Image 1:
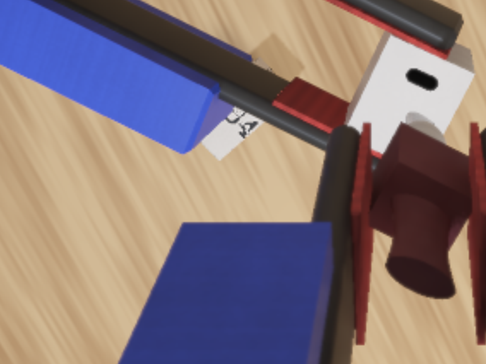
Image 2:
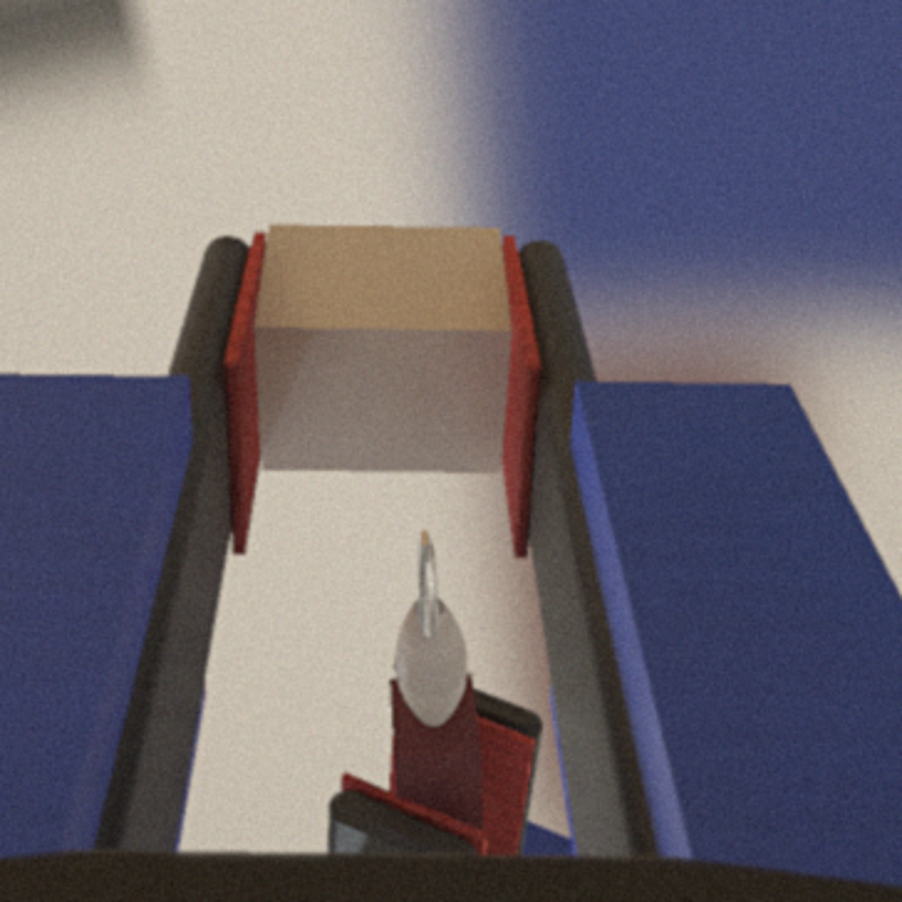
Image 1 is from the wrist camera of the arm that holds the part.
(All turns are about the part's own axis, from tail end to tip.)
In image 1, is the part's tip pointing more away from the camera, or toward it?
Away

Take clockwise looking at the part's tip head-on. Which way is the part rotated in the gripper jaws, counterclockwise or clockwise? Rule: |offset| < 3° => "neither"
Counterclockwise

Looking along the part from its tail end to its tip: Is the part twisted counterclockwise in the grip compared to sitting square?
No

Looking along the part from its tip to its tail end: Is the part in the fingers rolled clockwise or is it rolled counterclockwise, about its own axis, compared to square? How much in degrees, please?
28° counterclockwise
